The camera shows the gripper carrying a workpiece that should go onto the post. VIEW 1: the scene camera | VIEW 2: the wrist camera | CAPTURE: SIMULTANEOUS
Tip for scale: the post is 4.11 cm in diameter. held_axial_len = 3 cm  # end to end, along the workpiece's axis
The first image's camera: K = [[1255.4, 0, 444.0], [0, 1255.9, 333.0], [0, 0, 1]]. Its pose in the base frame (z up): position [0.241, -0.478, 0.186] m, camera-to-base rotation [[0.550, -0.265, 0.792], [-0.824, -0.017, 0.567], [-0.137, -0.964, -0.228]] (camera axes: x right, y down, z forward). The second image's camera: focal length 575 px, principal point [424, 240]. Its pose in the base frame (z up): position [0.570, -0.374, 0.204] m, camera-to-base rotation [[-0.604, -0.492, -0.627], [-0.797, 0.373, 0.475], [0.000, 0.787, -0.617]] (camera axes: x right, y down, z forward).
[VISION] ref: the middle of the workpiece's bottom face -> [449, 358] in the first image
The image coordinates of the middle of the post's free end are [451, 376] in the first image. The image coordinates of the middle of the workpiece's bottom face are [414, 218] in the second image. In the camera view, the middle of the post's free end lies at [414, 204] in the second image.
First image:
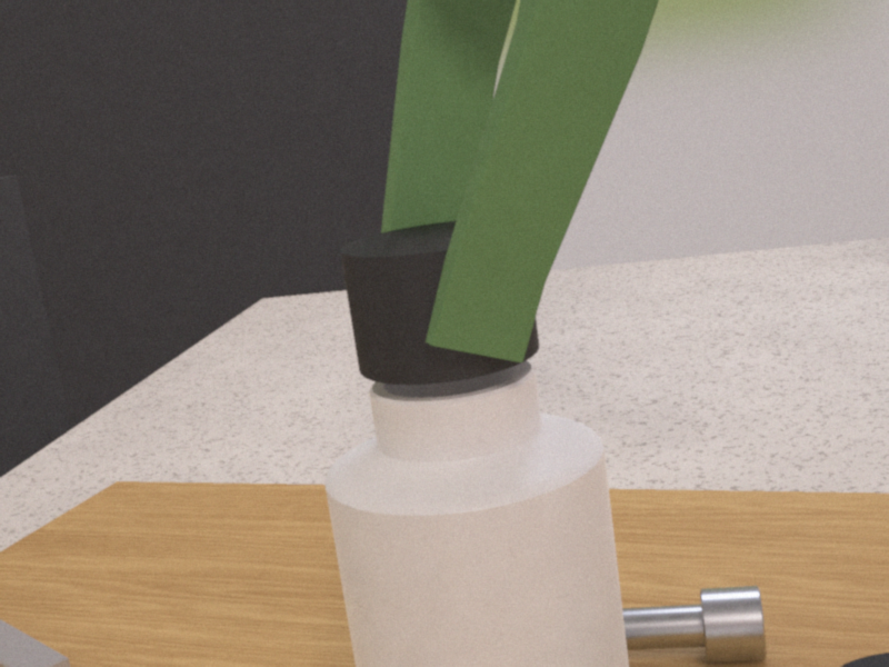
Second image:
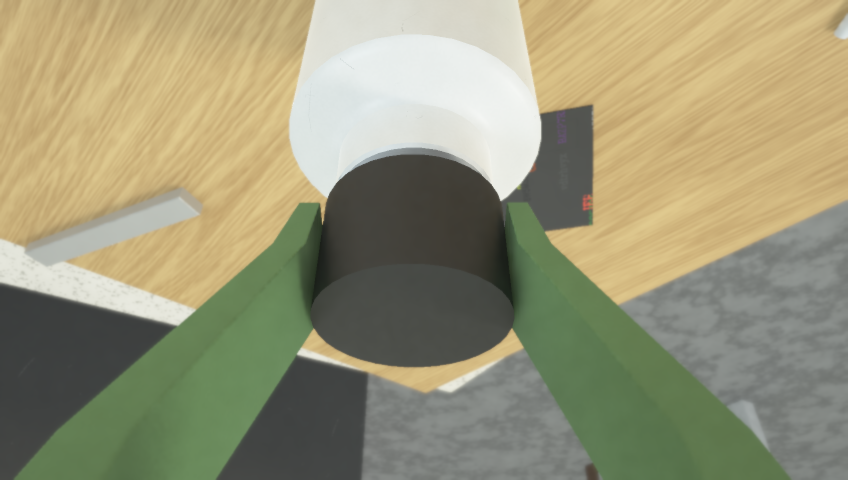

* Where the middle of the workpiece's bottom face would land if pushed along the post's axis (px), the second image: [414, 204]
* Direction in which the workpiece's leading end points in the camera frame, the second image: [0.00, -0.79, 0.62]
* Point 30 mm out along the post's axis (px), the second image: [413, 304]
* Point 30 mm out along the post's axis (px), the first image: [434, 256]
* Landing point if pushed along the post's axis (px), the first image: [451, 376]
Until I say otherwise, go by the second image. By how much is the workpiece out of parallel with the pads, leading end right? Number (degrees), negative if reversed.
0.0
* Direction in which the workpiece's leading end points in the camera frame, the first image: [0.14, 0.96, 0.23]
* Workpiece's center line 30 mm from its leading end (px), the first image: [432, 237]
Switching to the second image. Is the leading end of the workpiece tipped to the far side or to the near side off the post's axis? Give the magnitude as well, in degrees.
0.0°
